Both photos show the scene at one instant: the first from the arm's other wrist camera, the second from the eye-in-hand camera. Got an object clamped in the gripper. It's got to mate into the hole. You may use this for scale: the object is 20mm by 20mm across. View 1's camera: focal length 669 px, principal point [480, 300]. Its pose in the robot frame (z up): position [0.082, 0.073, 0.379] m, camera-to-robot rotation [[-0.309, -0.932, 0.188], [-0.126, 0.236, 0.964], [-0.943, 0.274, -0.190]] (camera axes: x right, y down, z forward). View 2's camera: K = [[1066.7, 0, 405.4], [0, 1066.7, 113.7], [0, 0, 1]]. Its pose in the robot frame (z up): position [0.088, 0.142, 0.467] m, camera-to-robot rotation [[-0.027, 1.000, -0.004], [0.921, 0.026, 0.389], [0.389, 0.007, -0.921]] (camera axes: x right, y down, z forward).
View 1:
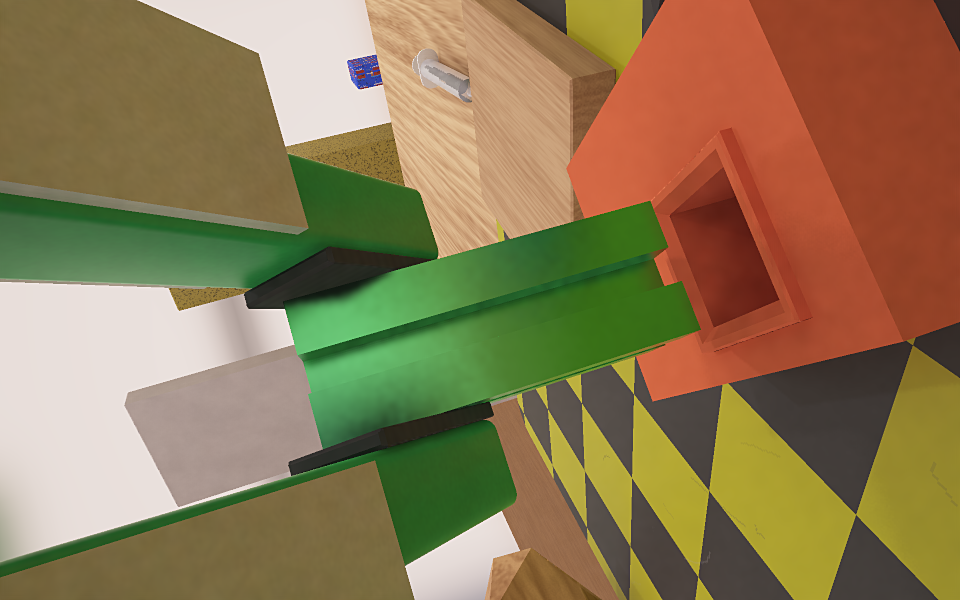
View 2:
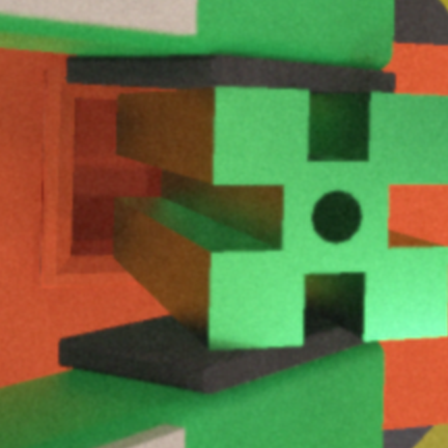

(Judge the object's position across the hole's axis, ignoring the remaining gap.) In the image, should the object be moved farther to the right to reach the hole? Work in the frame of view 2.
No
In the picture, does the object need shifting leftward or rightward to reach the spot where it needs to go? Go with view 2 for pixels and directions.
It needs shifting leftward.
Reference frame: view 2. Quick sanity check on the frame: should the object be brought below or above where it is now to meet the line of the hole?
Below
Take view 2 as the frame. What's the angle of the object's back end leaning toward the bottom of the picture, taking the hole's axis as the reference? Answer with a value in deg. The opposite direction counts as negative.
0
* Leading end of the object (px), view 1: [649, 282]
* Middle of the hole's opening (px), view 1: [708, 255]
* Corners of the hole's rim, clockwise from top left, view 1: [658, 218], [714, 167], [770, 302], [703, 330]
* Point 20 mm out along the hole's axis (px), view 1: [590, 290]
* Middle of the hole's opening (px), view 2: [155, 178]
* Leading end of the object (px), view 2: [196, 176]
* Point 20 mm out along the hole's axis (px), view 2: [186, 189]
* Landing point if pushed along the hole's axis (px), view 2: [182, 172]
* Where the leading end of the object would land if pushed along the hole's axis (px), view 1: [700, 266]
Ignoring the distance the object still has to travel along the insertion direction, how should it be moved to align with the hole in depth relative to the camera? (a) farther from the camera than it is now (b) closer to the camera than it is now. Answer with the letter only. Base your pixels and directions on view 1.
b
